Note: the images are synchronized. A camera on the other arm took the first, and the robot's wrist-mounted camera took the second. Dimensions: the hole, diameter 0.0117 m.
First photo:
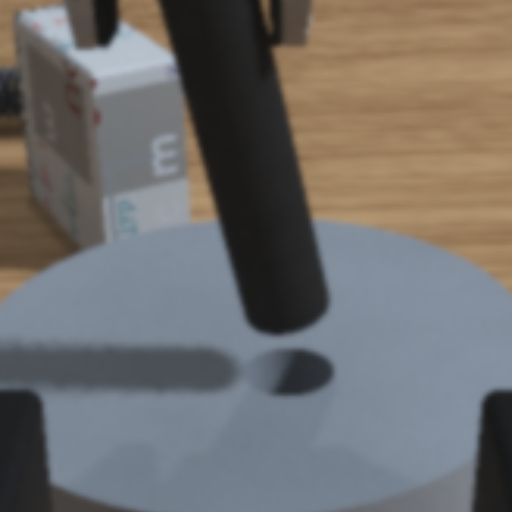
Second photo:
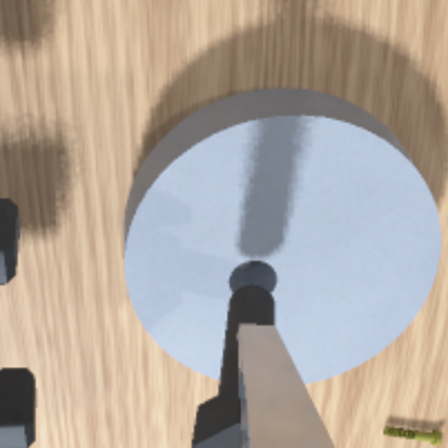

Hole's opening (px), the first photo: (288, 371)
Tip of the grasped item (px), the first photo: (287, 306)
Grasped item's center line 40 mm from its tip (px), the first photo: (214, 19)
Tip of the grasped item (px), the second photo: (252, 306)
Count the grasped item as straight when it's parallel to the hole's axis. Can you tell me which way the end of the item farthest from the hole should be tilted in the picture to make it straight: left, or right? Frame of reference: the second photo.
Right
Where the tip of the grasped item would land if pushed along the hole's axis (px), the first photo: (289, 378)
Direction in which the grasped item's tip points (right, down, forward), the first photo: [0.20, 0.78, 0.59]
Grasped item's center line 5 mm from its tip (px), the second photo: (251, 315)
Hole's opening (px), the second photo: (253, 281)
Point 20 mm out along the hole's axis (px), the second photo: (264, 331)
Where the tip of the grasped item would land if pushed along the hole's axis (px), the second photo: (246, 281)
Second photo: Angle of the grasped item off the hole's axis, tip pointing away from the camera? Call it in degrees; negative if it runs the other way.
12
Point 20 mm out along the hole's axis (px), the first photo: (284, 230)
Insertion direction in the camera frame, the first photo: [0.03, 0.88, 0.47]
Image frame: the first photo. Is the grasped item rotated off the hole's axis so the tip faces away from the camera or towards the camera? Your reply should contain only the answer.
Away
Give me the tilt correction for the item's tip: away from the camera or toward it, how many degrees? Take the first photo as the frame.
Toward the camera, 9°
